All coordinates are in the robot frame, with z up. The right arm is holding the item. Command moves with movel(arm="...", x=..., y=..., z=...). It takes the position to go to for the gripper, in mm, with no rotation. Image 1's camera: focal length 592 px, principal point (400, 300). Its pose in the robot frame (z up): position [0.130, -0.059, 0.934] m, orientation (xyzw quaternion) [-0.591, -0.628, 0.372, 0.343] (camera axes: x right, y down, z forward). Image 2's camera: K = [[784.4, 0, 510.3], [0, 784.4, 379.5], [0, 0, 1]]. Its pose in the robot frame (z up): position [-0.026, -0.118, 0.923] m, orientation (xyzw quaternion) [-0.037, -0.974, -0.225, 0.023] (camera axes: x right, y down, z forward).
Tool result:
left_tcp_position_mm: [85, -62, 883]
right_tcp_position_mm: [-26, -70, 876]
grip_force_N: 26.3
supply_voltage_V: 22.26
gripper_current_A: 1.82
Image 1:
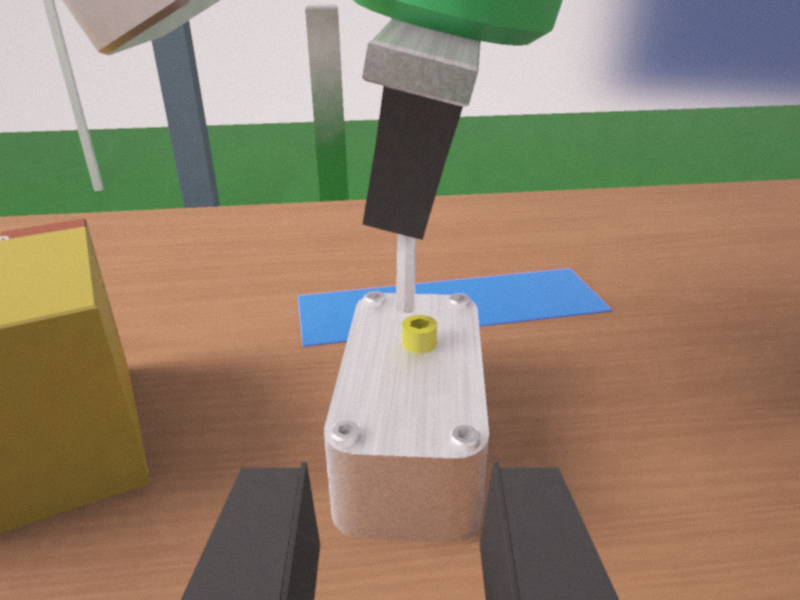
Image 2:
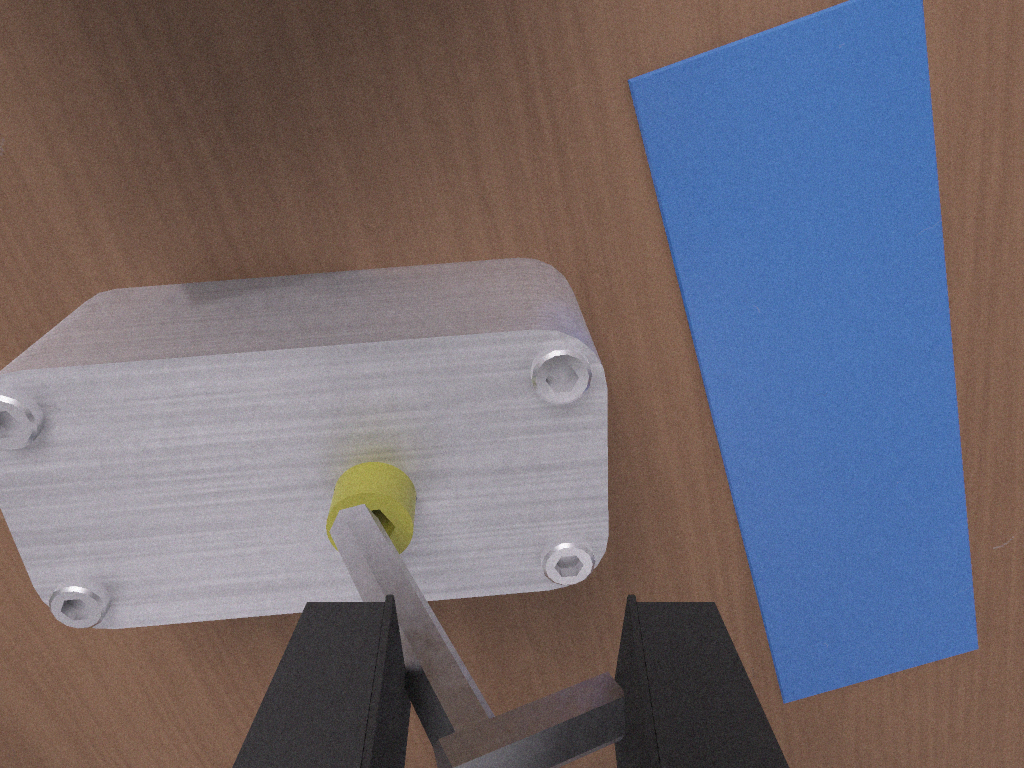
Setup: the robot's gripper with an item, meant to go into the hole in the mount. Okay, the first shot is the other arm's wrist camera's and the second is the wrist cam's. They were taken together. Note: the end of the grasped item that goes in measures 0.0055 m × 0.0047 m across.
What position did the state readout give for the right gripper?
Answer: [-26, -70, 876]

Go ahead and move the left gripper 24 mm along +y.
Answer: movel(arm="left", x=85, y=-38, z=883)
